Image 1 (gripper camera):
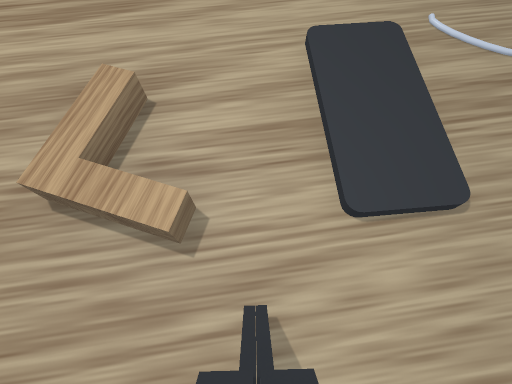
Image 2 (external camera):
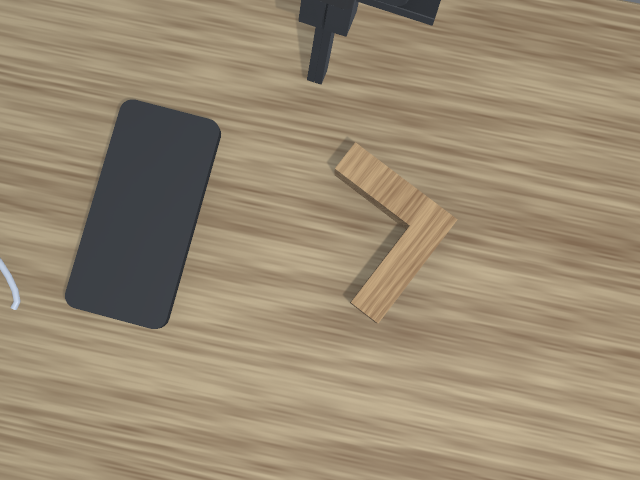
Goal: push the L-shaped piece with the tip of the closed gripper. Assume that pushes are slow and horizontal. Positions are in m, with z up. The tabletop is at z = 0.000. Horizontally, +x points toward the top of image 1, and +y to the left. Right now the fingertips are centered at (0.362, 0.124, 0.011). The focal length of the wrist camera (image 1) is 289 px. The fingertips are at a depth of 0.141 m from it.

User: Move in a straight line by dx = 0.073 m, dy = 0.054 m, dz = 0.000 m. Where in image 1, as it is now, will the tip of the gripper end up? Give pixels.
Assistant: (163, 185)

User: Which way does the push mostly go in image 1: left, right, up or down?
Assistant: up

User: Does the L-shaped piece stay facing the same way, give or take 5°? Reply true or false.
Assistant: false

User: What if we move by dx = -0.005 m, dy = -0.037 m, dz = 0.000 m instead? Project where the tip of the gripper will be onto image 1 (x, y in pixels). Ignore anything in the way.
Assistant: (331, 332)
